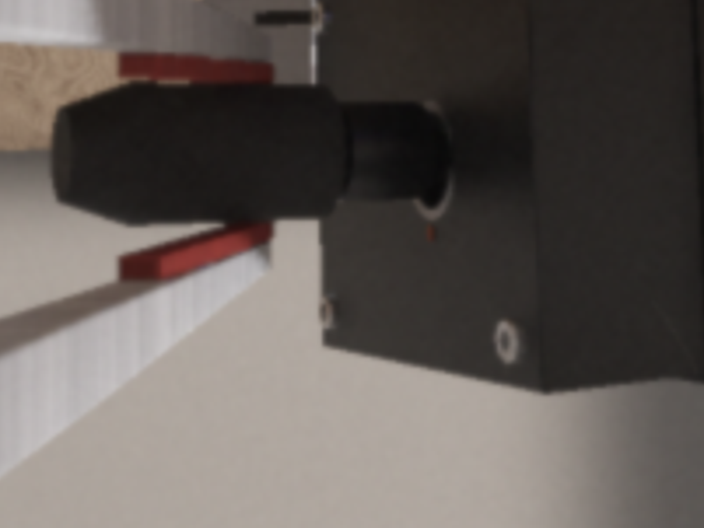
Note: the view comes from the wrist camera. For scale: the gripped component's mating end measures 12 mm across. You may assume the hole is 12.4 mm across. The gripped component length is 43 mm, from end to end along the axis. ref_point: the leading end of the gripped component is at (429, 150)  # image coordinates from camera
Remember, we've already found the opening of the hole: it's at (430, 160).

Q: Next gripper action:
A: Move the gripped component 0.1 cm toward the bottom of the picture. Then guide it straight in.
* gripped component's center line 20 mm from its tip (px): (269, 152)
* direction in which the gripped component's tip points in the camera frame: [0.82, 0.01, 0.57]
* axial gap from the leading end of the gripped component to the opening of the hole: 0.0 cm
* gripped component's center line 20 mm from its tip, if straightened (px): (267, 153)
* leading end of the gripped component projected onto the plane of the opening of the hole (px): (431, 150)
